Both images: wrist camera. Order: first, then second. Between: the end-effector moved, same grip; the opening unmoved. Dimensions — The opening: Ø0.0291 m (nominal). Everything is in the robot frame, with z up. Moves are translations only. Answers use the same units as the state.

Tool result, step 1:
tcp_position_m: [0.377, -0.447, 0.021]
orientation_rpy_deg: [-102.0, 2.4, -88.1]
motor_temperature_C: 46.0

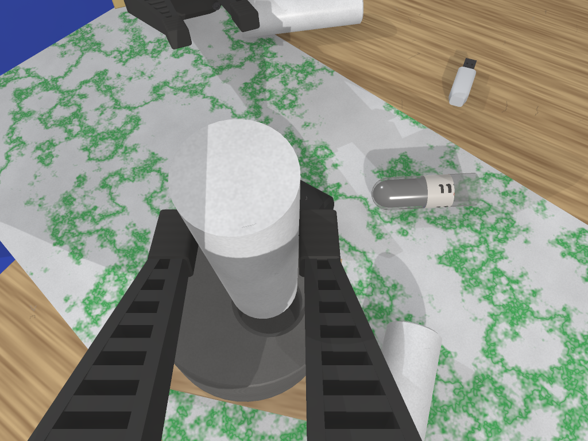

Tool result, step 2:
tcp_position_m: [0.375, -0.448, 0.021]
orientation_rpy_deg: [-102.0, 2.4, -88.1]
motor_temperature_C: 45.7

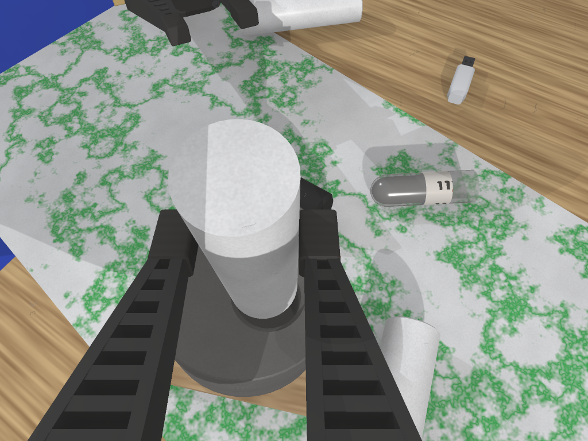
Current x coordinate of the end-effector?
0.375 m
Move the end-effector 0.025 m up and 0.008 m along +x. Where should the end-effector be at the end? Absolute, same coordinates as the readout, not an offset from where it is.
[0.383, -0.448, 0.046]
